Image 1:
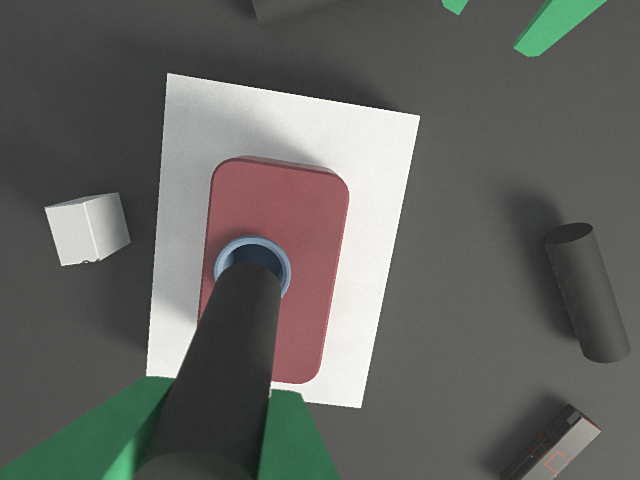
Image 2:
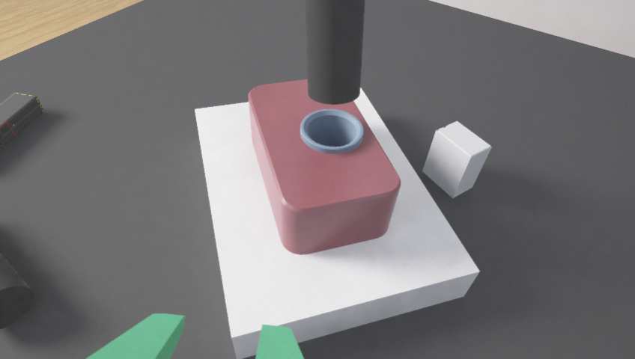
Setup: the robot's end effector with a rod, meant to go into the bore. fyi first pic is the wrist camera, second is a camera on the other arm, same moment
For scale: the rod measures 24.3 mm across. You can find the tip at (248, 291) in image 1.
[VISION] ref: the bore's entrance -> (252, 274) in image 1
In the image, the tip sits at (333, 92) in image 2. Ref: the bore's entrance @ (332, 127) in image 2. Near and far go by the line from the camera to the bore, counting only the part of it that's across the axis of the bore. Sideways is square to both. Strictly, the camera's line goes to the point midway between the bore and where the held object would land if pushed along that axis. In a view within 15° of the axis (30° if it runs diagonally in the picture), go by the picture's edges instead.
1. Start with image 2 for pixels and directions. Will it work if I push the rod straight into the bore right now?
No. Tilt the rod's rear end 4° right and 9° toward the camera, pivoting on its tip. Move the rod 1 mm right and 1 mm away from the camera. Then slide it straight in.
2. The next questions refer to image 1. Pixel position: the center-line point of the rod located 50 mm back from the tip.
(222, 391)
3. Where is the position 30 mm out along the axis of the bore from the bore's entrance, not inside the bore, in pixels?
(241, 301)
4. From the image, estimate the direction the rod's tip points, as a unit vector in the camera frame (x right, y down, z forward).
[-0.03, -0.39, 0.92]
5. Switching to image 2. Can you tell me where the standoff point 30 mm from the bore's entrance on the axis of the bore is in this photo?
(337, 75)
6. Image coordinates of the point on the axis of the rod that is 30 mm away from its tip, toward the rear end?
(334, 26)
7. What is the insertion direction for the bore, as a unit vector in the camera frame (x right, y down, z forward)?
[-0.05, 0.69, 0.72]
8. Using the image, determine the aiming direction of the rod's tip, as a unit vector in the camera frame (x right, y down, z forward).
[0.01, 0.80, 0.61]
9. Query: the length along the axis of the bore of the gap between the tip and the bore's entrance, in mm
21 mm
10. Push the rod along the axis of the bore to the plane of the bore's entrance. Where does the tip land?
(330, 128)
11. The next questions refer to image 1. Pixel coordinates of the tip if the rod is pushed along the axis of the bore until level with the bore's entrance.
(254, 273)
